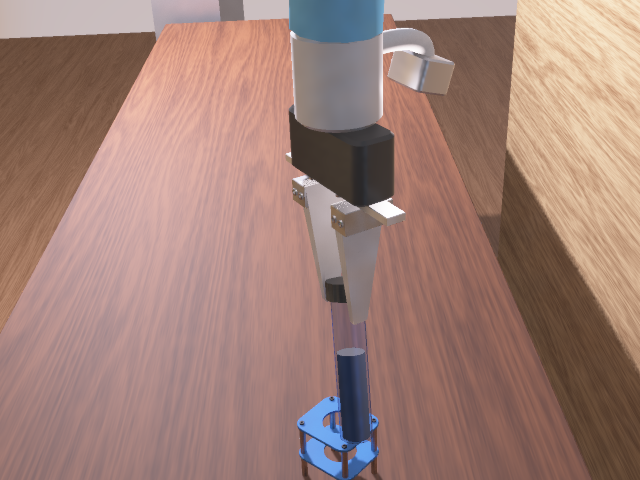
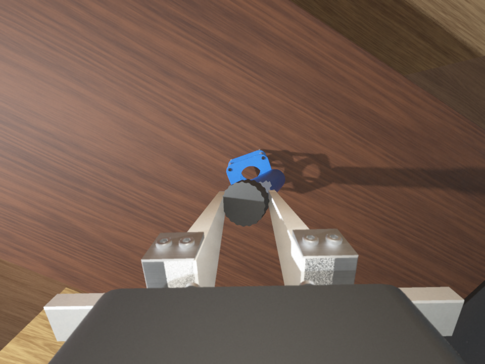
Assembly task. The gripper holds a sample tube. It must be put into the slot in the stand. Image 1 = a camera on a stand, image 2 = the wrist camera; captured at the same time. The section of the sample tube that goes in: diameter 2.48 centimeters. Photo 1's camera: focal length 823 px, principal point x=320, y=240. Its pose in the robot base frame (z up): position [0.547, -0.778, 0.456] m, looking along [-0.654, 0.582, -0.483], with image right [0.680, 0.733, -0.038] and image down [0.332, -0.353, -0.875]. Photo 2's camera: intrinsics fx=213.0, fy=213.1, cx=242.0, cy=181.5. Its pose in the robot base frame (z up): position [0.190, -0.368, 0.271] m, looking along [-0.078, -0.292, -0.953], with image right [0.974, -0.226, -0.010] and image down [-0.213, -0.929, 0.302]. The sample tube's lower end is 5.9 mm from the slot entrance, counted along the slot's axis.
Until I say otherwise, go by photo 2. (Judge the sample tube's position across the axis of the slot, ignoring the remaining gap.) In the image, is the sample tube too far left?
No
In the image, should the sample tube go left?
Yes
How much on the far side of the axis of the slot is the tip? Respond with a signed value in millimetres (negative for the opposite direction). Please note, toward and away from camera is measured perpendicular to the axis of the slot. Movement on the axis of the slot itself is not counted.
9.7
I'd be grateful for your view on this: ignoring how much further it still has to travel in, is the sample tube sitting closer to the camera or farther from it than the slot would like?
farther
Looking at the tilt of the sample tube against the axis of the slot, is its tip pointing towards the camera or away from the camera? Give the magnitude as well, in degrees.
away, 13.3 degrees
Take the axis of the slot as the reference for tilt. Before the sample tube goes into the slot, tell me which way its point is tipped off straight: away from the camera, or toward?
Away
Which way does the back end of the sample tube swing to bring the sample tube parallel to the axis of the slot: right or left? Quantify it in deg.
right, 14.9 degrees
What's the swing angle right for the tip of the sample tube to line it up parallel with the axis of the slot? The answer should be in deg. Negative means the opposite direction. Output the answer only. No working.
-14.9
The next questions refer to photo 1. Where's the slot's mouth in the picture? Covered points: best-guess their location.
x=339, y=421
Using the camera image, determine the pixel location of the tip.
x=356, y=437
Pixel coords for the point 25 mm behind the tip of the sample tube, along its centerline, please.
x=354, y=406
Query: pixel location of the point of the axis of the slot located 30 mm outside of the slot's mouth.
x=338, y=391
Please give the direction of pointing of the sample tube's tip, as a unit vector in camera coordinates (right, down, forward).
[0.07, 0.98, 0.16]
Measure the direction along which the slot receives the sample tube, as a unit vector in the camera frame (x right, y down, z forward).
[0.04, 0.87, 0.48]
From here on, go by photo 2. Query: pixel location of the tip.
x=274, y=179
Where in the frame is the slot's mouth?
x=251, y=176
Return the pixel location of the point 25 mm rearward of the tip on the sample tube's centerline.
x=270, y=182
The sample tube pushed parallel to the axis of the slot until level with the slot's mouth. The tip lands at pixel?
x=274, y=177
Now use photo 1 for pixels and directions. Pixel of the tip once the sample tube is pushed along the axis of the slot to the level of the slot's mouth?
x=356, y=443
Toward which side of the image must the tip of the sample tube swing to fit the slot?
Left
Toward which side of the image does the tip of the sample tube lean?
Right
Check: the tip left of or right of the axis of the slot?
right
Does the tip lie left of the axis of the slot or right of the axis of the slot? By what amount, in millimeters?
right, 13.1 mm
